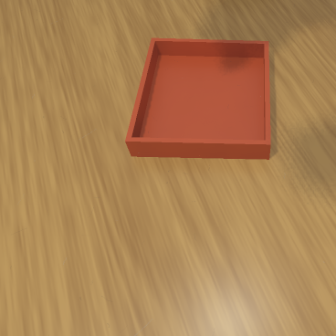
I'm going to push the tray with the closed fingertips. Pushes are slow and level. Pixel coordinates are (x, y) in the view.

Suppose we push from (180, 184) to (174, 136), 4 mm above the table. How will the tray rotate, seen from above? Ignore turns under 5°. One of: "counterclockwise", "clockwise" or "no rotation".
clockwise
